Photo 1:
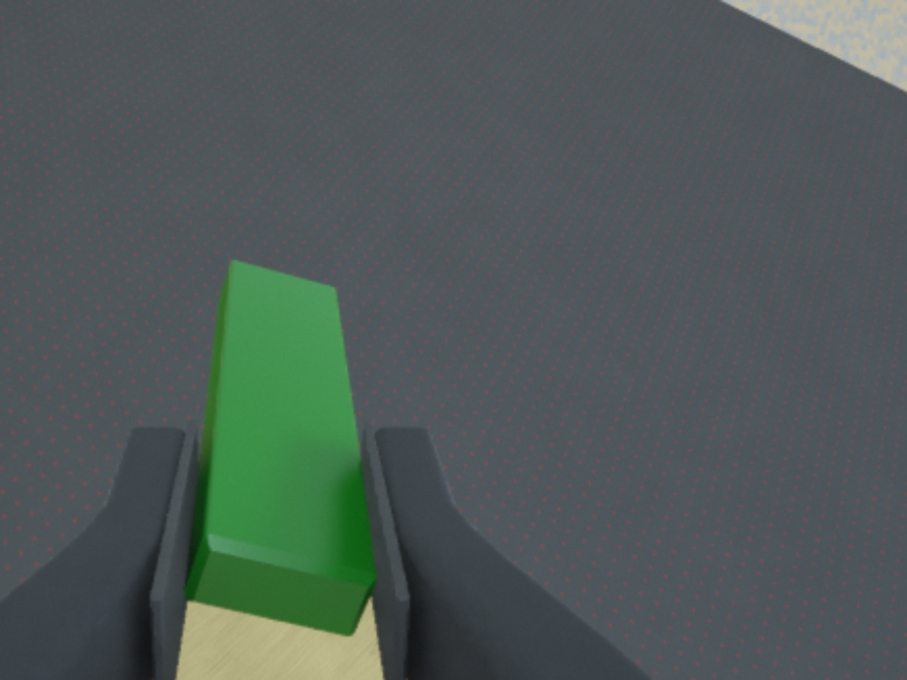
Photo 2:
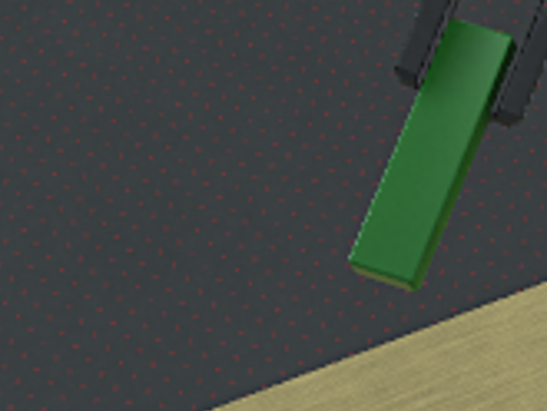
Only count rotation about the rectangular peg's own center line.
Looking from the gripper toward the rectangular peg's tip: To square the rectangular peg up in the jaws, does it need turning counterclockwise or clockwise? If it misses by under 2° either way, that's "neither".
counterclockwise
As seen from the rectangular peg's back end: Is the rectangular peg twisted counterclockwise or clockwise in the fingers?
clockwise
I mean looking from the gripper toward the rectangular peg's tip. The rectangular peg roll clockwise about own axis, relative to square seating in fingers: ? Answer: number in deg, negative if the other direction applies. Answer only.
17
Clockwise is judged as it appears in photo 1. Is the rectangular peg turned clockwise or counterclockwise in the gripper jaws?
clockwise
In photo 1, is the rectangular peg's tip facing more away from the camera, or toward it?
away
